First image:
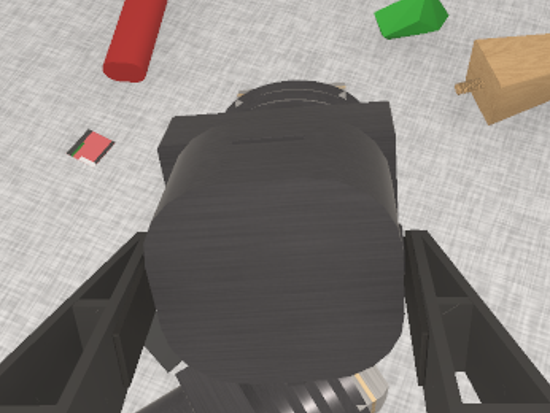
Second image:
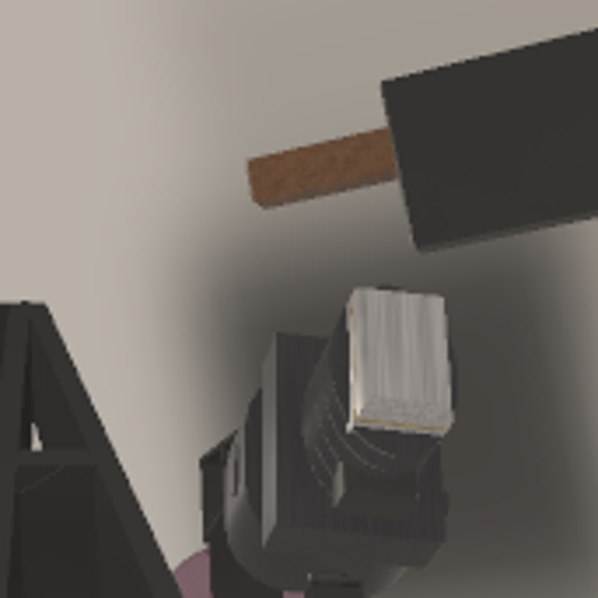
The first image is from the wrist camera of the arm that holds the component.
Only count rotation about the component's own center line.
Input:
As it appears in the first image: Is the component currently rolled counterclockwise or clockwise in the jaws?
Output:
counterclockwise

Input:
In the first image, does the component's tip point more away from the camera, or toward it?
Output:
away

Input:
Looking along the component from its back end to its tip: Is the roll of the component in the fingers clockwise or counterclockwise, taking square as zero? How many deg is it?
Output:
4° counterclockwise

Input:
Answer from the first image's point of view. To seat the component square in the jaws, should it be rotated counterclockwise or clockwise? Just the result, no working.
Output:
clockwise
